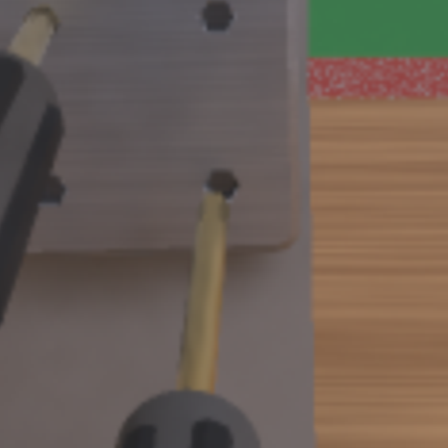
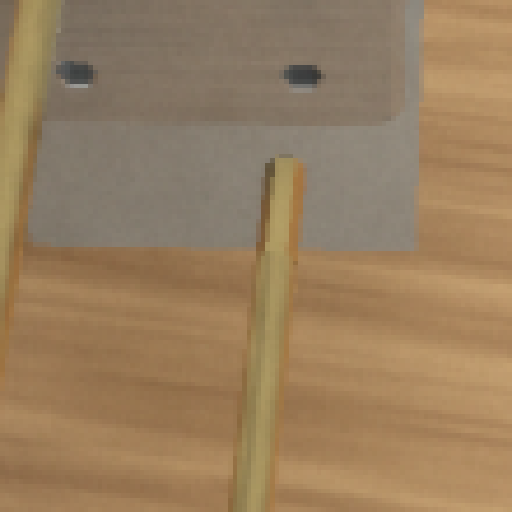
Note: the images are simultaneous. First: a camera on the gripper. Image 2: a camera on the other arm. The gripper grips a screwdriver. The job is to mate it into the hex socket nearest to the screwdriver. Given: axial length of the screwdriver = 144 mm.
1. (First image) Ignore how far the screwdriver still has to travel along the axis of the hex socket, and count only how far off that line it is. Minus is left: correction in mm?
1.1 mm
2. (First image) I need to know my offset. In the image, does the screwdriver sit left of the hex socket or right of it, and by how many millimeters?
Left of it, 1.1 mm
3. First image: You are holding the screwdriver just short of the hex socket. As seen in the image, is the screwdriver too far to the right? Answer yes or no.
No
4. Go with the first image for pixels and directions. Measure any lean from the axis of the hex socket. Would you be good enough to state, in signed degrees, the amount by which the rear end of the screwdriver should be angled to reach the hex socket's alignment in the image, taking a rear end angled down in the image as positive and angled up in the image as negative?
-6°
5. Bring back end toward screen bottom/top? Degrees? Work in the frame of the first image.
Toward screen top, 6°
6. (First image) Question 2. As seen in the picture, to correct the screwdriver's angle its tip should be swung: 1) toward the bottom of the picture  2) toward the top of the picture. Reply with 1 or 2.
1
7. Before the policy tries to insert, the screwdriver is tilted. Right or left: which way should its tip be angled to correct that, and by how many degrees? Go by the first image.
Left, 2 degrees
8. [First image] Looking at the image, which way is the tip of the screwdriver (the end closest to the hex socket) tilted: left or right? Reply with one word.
right
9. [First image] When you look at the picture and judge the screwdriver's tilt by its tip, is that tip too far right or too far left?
The tip is too far right.
